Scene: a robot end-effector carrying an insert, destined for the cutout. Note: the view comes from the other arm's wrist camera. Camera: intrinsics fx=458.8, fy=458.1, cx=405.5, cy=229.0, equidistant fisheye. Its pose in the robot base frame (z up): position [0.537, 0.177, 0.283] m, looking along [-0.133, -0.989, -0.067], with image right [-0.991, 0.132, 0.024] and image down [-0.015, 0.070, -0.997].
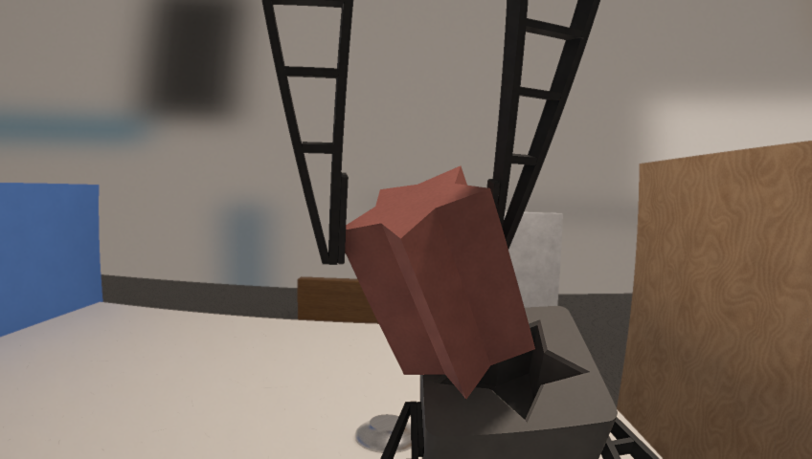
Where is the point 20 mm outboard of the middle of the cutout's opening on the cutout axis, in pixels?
x=517, y=305

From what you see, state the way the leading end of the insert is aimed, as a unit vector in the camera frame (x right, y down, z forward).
[0.34, 0.86, 0.38]

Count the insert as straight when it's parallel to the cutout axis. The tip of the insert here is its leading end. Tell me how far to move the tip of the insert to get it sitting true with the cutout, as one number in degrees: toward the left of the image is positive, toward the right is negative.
19°

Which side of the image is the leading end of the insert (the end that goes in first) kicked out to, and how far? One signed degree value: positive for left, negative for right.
-19°

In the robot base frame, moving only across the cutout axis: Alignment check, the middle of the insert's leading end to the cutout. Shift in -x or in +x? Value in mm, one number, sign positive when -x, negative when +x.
12.7

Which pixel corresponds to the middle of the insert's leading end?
x=468, y=348

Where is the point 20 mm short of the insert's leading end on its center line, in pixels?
x=447, y=292

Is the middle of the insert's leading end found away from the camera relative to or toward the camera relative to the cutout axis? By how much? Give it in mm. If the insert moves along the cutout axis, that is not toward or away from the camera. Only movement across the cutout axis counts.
toward, 3.5 mm

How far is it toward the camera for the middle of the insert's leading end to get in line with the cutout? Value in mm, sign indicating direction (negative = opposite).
-3.5

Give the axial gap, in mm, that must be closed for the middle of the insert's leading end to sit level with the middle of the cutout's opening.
6.2 mm

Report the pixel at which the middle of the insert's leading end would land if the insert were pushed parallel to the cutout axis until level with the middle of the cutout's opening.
x=467, y=365

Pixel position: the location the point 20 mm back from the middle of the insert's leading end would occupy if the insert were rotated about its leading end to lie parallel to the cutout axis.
x=472, y=289

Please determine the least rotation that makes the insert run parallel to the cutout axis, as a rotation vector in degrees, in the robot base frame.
[-4, -17, 7]

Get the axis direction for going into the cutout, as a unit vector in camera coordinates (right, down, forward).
[0.02, 0.90, 0.43]

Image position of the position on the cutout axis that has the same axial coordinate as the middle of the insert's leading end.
x=512, y=345

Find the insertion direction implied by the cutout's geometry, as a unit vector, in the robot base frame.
[-0.09, -0.36, -0.93]

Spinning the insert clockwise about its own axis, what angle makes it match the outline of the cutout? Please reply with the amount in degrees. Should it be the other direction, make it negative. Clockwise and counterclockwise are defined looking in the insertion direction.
-8

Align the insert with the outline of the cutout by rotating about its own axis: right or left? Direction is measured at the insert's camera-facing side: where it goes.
right

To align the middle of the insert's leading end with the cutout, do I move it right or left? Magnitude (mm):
right, 12.3 mm

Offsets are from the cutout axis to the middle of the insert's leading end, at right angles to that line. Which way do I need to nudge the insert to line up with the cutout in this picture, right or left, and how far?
Right, 12.3 mm
